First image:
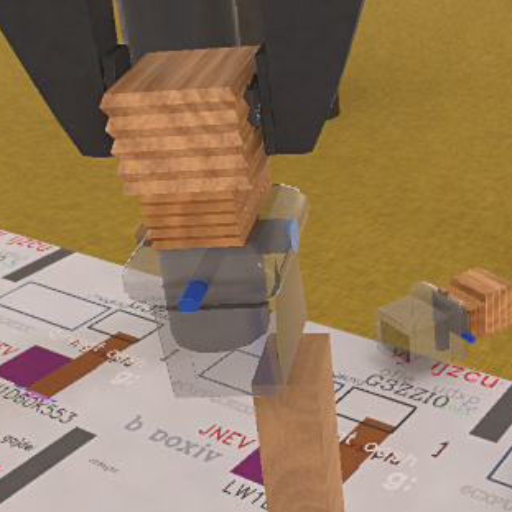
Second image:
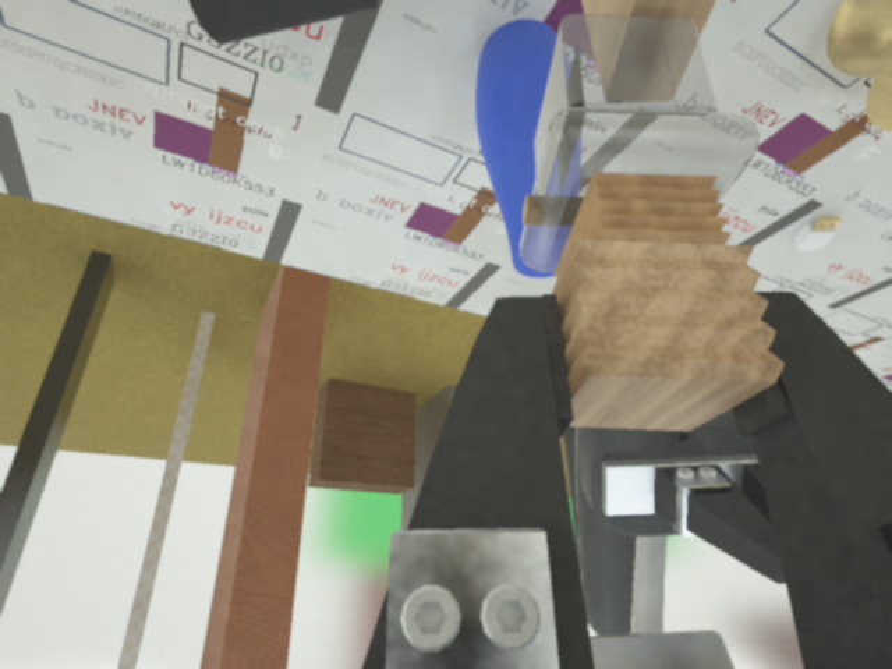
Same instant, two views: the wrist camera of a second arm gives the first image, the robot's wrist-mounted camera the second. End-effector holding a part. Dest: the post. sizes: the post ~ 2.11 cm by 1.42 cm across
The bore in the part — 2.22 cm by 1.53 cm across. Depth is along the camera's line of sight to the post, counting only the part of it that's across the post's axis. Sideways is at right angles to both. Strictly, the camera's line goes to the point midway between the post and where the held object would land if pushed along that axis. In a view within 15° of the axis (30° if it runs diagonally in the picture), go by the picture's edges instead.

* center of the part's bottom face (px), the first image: (244, 354)
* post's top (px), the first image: (292, 357)
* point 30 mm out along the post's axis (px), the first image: (279, 236)
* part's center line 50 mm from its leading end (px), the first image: (200, 141)
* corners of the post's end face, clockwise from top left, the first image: (269, 333), (330, 332), (317, 385), (250, 385)
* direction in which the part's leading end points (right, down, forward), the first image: [0.09, 0.89, 0.45]
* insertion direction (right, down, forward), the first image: [0.04, 0.91, 0.40]
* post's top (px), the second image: (655, 54)
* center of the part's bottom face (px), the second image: (604, 90)
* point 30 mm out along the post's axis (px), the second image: (692, 169)
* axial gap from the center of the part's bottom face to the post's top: 3.9 mm
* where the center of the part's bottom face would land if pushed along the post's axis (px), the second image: (601, 77)
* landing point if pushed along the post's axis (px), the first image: (246, 369)

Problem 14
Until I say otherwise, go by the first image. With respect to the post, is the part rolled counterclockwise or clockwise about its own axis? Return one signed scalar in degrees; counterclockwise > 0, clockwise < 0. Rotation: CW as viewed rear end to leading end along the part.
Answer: -1

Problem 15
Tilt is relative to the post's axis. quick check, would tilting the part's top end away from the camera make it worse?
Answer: no

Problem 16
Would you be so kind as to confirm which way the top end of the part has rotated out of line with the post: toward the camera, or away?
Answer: Toward

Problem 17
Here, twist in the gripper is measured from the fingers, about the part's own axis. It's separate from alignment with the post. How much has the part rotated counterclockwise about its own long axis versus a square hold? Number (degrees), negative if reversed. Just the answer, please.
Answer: -1

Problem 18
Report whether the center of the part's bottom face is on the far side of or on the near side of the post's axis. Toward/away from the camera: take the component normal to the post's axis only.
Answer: near side

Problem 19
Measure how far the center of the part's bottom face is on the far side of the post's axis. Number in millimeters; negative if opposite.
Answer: -2.1

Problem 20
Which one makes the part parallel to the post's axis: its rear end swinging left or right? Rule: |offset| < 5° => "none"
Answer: none

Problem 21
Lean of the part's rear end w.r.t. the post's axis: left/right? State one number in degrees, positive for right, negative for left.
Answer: -3
